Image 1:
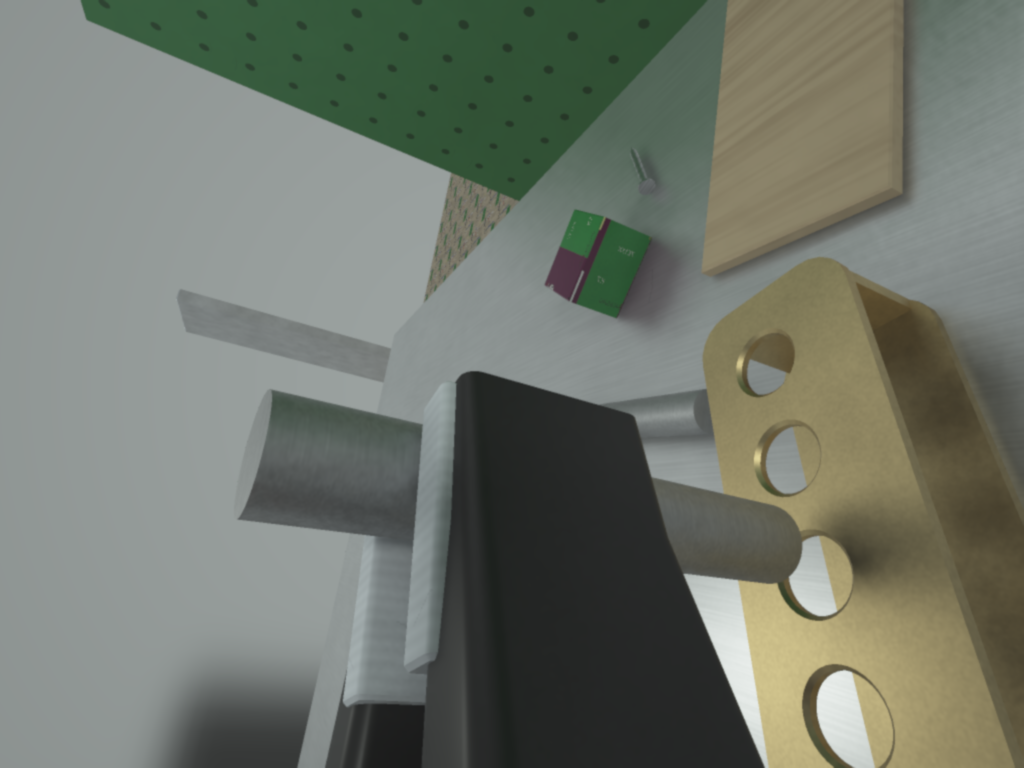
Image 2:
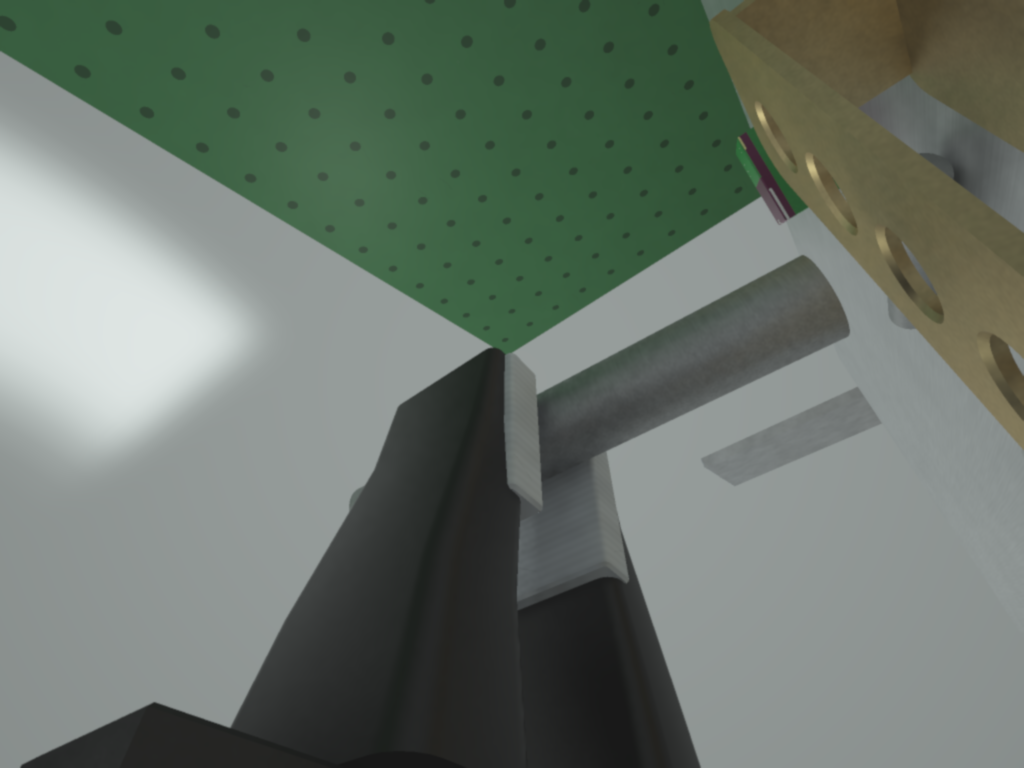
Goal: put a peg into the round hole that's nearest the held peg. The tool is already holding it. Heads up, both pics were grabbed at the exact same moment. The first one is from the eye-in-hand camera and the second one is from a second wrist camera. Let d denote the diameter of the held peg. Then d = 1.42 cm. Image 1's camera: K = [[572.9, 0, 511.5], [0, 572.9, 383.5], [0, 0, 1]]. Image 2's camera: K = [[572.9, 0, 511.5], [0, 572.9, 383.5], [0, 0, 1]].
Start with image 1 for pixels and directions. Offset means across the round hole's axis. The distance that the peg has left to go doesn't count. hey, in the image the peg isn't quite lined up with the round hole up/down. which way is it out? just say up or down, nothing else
up
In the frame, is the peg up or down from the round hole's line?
It's up from the line in the frame.
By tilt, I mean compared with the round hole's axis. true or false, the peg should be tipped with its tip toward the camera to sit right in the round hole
true
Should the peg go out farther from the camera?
No
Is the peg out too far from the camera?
Yes
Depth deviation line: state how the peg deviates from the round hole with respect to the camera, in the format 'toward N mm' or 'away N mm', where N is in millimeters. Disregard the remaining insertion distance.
away 2.1 mm
